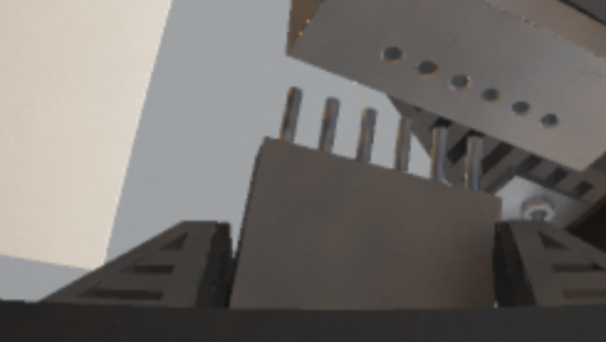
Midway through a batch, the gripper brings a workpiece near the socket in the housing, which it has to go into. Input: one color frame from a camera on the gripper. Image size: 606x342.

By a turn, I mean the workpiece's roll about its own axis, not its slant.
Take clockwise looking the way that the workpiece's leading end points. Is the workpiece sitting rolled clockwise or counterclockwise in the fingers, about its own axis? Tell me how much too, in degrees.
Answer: 17 deg clockwise
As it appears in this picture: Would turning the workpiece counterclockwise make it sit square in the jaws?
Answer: Yes
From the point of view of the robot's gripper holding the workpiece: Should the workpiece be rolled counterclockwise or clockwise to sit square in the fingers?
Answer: Counterclockwise
